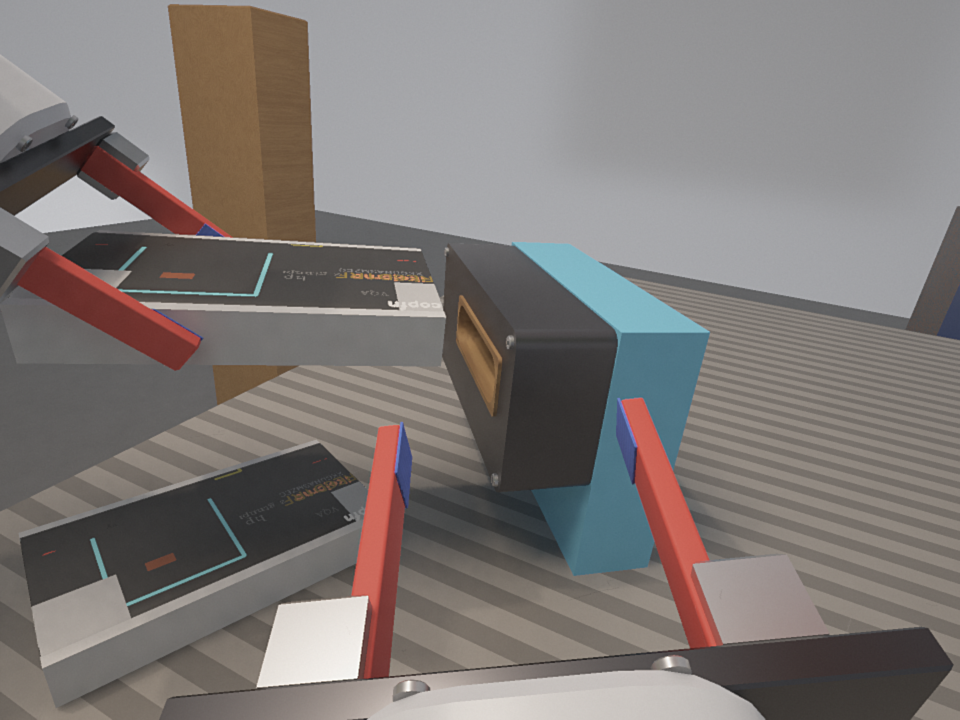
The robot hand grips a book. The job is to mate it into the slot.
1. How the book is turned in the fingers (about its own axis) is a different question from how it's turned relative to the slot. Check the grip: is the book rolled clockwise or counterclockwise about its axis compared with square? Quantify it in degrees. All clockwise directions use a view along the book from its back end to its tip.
3° counterclockwise
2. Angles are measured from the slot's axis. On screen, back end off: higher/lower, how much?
Higher, 2°
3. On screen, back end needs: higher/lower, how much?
Lower, 2°
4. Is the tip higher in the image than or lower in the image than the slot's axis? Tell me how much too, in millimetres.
22 mm higher
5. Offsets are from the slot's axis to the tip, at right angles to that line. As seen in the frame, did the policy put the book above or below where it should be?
Above
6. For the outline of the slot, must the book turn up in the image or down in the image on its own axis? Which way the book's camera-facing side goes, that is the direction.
up
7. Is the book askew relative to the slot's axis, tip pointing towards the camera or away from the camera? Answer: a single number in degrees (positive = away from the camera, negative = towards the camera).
0
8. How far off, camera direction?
28 mm too close to the camera.
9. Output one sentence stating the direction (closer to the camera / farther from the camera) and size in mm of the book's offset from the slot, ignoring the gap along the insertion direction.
The book is 28 mm closer to the camera.
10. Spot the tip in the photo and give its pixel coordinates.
(429, 300)
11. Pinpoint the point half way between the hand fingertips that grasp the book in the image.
(215, 297)
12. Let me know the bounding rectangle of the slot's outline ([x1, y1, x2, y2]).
[458, 306, 494, 401]
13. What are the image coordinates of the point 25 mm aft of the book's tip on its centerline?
(366, 297)
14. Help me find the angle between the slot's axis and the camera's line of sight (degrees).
77
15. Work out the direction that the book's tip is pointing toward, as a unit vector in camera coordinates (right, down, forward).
[0.97, 0.01, 0.25]
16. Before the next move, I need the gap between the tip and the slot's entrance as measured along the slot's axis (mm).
25
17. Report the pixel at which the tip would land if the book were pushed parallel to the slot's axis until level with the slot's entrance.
(488, 300)
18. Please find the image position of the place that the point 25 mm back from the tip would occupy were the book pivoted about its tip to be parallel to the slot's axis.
(366, 299)
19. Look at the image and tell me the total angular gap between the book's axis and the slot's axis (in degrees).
2
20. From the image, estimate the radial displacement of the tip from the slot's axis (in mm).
36
